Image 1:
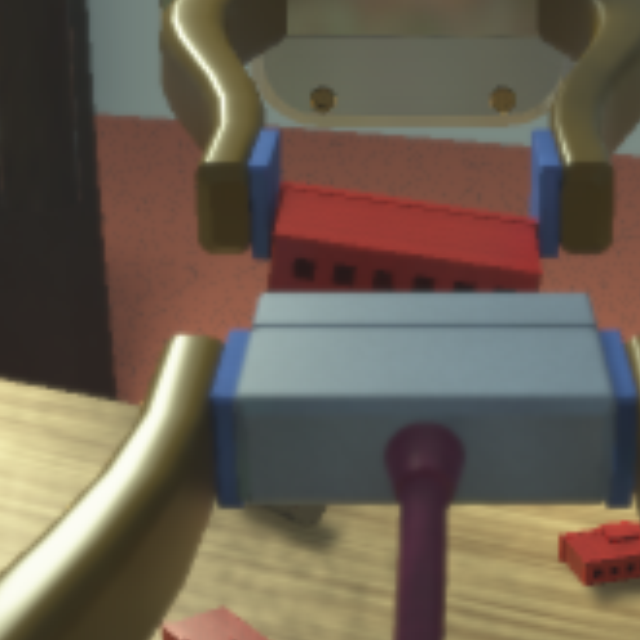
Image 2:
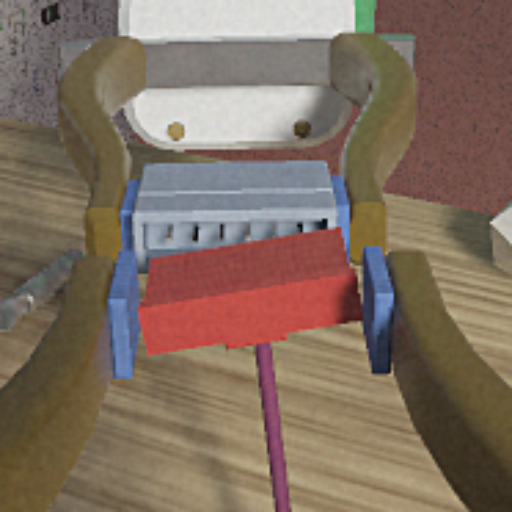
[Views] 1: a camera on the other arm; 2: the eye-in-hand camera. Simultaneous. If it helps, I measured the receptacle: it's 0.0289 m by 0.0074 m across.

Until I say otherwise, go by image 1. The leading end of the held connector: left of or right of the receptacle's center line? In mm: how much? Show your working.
Leading end at (403, 284), receptacle at (424, 341)
Gap along the axis ≈ 11.0 mm
Pushed straight in, it lands at (402, 326)
Its miss has a component of 22.5 px left
Scale that way ≈ 10.22 px/mm
Offset = 22.5 / 10.22 = 2.2 mm
So: 2.2 mm left

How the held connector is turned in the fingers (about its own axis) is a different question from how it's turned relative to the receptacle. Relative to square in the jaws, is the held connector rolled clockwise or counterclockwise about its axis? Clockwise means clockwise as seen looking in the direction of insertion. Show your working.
Across its leading end, its midline runs from (269, 264) to (536, 303)
Square in the fingers, that would run from (268, 284) to (539, 284)
So it's rolled about 9° counterclockwise
So: counterclockwise

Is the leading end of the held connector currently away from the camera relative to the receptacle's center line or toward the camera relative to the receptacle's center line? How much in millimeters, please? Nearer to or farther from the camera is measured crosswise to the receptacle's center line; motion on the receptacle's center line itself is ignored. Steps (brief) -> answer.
Image 1: leading end at (403, 284), receptacle at (424, 341)
Image 2: leading end at (249, 262), receptacle at (235, 242)
Let g be the gap along the axis, d the offset away from image 1's camera, and s the offset to the right in image 1
s ≈ -2.2 mm
In image 1 it looks 6.0 mm out along the axis: 0.41 g - 0.91 d - 0.02 s = 6.0
In image 2 it looks 2.8 mm out along the axis: 0.4 g + 0.92 d + 0.05 s = 2.8
Solving: g = 11.0 mm, d = -1.6 mm
So: 1.6 mm toward

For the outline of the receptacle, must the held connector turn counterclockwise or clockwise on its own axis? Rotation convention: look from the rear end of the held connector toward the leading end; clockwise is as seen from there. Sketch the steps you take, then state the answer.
Across its leading end, its midline runs from (269, 264) to (536, 303)
Matched to the receptacle, that would run from (268, 284) to (539, 284)
So it's rolled about 9° counterclockwise
So: clockwise
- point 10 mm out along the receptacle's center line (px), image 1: (424, 302)
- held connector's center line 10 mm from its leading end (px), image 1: (404, 249)
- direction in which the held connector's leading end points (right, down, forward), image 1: [0.00, 0.40, -0.92]
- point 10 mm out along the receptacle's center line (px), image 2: (235, 269)
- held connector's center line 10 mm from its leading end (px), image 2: (250, 292)
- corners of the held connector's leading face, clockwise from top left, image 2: (151, 257), (340, 225), (347, 267), (160, 297)
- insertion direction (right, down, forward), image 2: [-0.01, -0.40, 0.92]
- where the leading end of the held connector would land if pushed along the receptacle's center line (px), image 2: (248, 232)
